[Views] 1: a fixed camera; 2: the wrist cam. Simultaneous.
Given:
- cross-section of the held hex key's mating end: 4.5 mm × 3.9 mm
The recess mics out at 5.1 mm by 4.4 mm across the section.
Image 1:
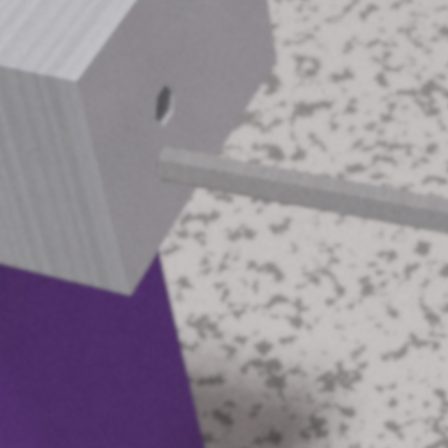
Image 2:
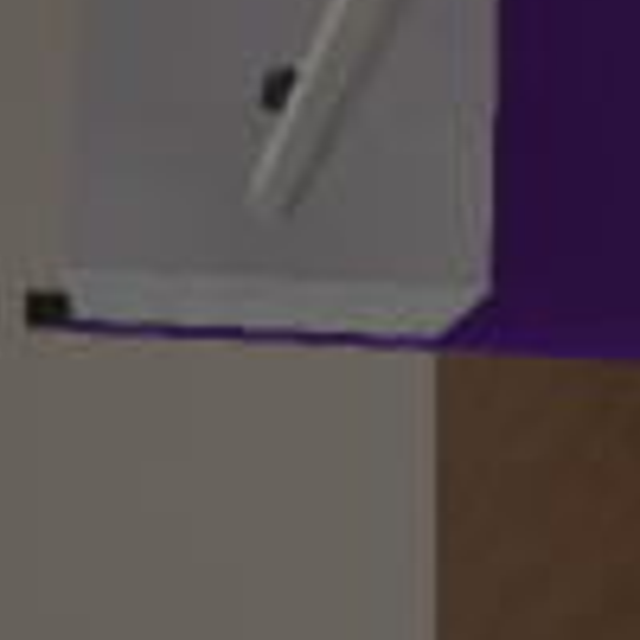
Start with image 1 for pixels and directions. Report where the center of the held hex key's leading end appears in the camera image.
[160, 163]
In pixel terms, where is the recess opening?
[165, 104]
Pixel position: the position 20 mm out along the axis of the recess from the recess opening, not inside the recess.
[307, 133]
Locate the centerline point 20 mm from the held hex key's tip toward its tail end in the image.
[315, 192]
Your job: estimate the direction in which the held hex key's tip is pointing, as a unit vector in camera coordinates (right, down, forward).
[-0.97, -0.16, 0.20]
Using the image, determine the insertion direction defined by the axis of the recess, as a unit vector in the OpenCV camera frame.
[-0.93, -0.17, 0.33]
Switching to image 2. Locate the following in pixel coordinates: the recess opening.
[287, 90]
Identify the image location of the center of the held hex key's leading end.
[273, 199]
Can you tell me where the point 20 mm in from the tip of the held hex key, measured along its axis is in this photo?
[316, 112]
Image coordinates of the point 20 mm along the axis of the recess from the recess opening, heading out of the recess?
[310, 18]
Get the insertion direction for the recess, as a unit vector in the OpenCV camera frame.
[-0.17, 0.04, 0.98]
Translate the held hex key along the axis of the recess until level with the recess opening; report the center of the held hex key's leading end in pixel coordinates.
[269, 211]
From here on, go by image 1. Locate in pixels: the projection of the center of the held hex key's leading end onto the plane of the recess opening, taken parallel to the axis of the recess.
[125, 155]
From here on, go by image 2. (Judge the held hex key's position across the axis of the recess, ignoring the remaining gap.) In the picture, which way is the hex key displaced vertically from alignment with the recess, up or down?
Down
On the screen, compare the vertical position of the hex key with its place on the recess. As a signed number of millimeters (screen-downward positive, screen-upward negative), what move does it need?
-11.0 mm
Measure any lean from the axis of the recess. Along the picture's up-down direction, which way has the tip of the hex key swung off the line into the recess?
Downward
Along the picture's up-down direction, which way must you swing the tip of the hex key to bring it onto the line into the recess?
Upward
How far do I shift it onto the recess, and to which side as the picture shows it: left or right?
1.4 mm to the right
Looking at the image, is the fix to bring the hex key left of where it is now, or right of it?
The fix is to bring it right.
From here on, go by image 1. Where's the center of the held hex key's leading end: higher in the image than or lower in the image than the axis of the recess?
Lower
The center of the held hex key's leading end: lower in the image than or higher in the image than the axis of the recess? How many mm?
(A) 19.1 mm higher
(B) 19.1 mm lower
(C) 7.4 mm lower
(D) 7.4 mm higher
C
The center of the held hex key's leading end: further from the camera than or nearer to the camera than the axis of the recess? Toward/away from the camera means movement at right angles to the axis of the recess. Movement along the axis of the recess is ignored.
Nearer
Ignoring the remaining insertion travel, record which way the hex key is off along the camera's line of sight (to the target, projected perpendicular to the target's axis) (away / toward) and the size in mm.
Toward, 8.2 mm
